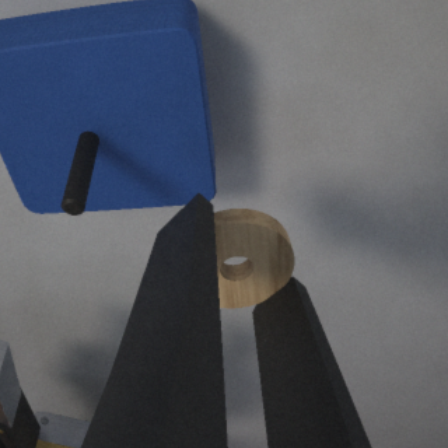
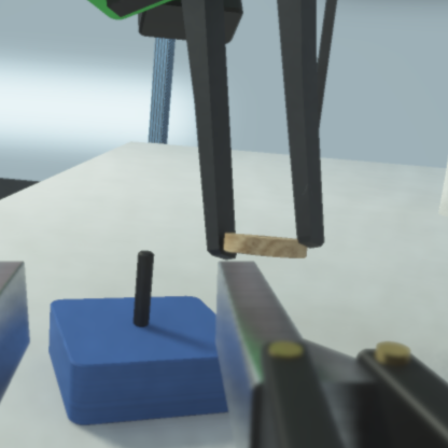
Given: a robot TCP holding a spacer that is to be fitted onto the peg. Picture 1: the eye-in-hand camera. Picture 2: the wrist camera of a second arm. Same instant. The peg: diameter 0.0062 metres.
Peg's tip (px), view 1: x=72, y=209
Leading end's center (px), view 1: x=234, y=253
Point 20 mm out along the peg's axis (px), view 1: x=58, y=272
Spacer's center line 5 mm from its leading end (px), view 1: x=236, y=265
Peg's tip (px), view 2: x=146, y=251
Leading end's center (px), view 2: x=264, y=253
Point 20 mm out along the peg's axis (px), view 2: x=150, y=198
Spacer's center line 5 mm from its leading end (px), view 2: x=265, y=240
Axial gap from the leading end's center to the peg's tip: 4 mm
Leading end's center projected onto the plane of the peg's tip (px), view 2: x=263, y=263
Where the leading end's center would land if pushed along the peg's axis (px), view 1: x=233, y=242
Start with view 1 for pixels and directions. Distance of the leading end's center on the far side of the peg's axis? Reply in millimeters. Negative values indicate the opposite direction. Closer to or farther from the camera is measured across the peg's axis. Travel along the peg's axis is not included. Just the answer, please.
8
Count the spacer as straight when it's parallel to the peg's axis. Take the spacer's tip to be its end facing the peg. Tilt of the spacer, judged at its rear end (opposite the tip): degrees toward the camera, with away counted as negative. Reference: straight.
10°
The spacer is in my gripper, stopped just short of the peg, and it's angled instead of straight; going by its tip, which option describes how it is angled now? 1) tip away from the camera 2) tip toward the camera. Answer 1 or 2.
1
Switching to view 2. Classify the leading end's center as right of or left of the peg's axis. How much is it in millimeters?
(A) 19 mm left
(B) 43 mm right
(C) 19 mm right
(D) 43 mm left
B
